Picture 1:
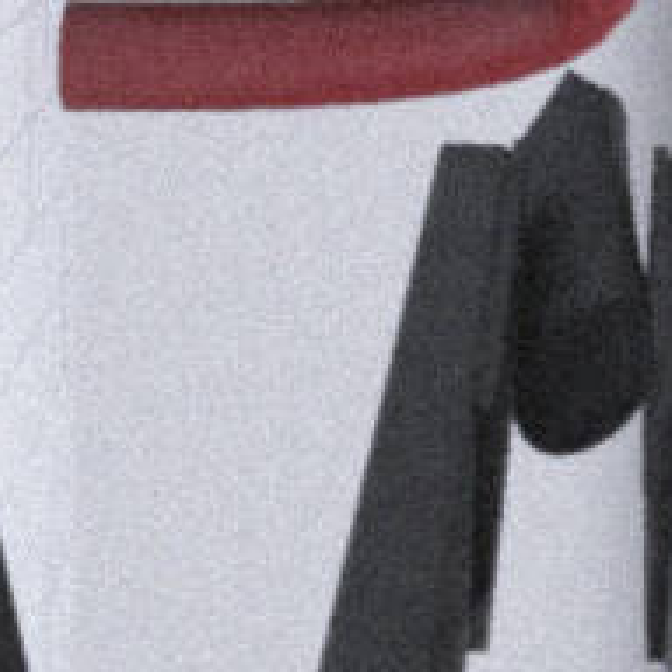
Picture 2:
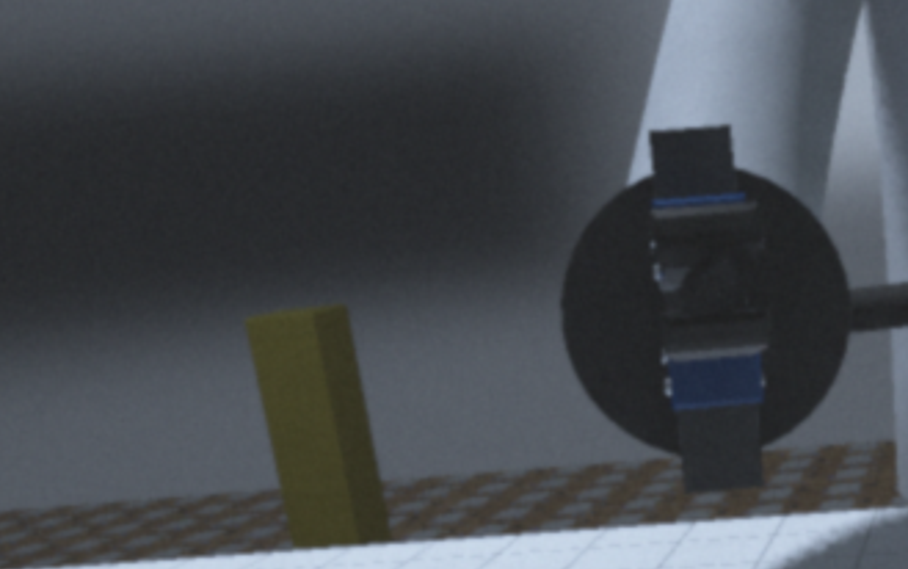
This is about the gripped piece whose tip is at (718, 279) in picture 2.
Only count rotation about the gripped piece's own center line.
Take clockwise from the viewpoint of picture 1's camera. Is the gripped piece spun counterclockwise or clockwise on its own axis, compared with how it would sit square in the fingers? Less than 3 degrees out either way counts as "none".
clockwise
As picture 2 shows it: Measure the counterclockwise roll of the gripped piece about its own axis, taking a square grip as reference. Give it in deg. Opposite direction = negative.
+29.2
